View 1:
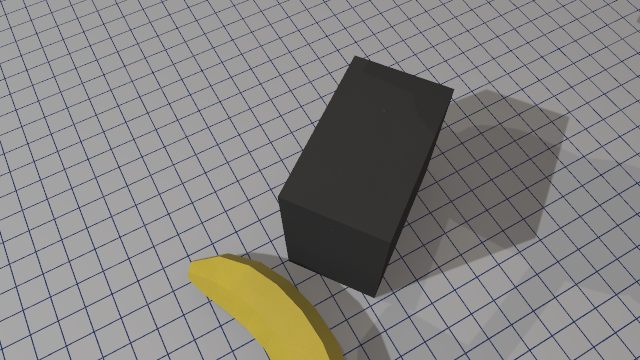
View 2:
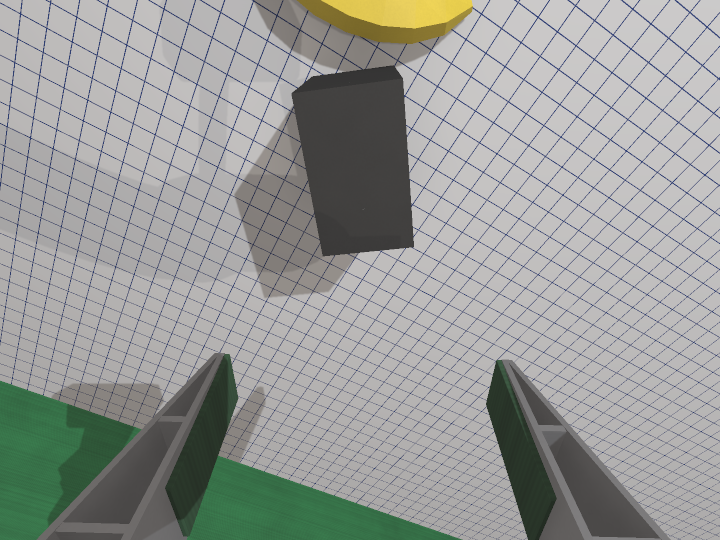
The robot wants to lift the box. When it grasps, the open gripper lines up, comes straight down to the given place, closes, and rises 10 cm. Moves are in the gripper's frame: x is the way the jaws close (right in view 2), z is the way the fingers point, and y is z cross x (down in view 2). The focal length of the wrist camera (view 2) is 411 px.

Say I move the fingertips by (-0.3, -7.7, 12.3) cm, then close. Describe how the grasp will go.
It slips out as the fingers close.

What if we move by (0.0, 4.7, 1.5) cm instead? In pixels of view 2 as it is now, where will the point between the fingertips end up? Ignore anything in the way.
(360, 440)

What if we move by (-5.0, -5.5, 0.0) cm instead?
(144, 195)
